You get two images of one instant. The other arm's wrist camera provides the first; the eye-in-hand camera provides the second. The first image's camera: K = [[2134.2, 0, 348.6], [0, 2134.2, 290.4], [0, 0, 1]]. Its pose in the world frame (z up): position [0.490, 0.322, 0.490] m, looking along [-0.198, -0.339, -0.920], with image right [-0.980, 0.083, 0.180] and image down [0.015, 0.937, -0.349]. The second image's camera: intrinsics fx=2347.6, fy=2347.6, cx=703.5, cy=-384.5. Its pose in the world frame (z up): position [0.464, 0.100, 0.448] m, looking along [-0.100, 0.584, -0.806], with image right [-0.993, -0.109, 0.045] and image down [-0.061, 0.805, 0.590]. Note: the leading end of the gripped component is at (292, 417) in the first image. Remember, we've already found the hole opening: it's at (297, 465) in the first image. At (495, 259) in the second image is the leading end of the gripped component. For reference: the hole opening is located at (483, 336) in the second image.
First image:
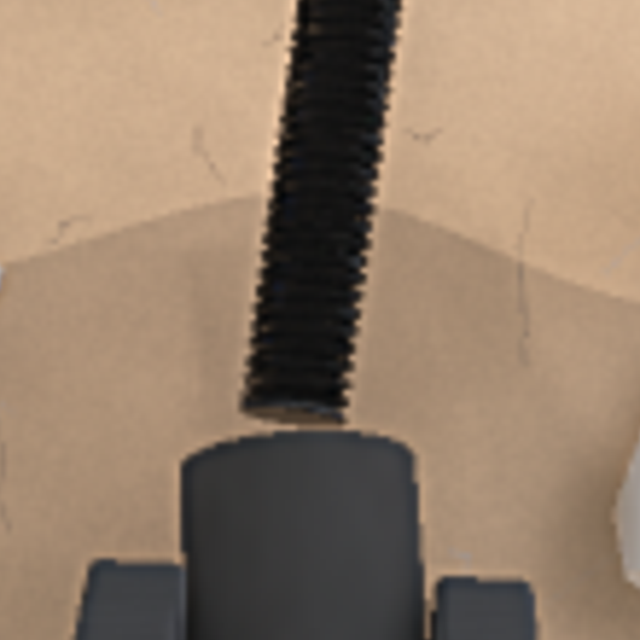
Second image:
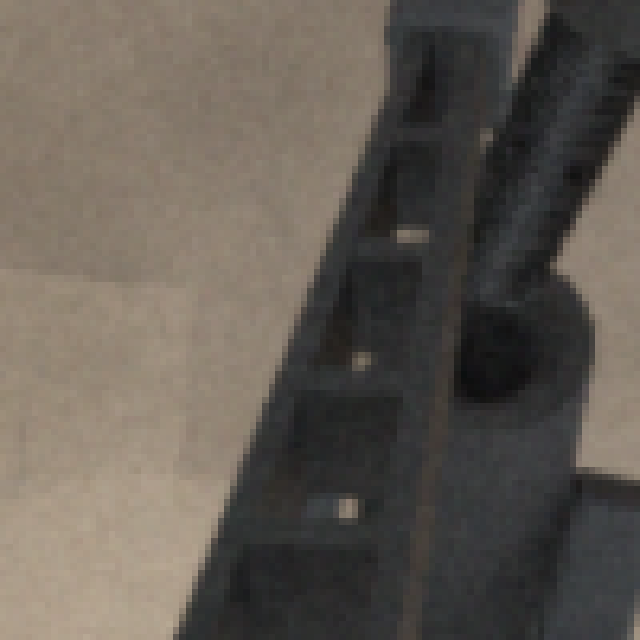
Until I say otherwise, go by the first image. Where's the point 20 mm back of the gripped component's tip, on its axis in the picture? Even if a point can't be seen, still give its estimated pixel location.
(322, 198)

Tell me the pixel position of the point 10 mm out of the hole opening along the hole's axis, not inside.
(291, 354)

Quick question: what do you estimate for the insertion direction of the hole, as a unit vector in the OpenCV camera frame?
[0.06, 0.93, -0.36]

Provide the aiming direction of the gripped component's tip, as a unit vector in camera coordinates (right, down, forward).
[-0.13, 0.97, -0.22]

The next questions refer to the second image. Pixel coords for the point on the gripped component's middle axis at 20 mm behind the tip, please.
(552, 141)

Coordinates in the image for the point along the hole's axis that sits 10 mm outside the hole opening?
(492, 261)

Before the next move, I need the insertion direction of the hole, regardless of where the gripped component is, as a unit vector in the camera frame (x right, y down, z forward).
[-0.13, 0.81, 0.56]

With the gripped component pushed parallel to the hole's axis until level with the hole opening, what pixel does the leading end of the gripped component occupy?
(489, 300)

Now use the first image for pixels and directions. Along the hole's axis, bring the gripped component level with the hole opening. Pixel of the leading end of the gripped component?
(295, 479)

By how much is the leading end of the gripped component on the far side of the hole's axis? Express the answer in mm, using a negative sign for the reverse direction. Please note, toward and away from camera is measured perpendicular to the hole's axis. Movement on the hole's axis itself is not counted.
4

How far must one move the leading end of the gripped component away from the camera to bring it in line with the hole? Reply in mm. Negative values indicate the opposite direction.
-4

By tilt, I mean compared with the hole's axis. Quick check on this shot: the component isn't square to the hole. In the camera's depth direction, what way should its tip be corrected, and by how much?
Toward the camera, 8.9°

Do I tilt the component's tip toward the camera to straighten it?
Yes.

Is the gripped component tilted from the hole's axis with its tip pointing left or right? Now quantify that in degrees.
10.8° left

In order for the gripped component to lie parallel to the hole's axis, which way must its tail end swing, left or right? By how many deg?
10.8° left
